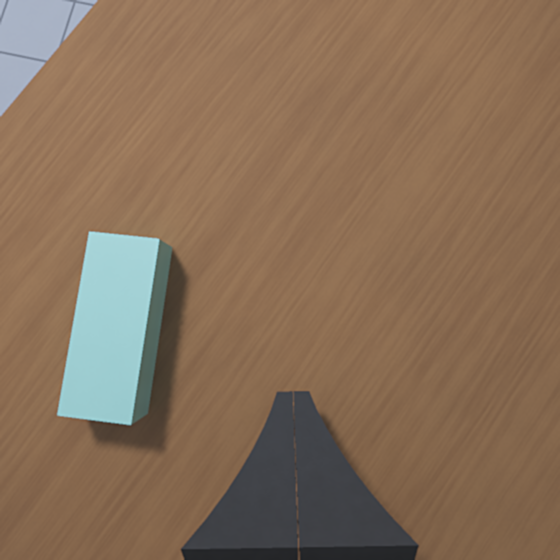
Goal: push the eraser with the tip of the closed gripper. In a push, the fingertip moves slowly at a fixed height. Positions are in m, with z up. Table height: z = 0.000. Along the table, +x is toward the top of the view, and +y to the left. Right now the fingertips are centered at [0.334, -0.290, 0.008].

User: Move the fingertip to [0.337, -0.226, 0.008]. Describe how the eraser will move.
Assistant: It slides, and turns clockwise by about 35° (seen from above).

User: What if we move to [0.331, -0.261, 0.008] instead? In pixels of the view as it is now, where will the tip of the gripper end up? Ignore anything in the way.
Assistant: [197, 406]
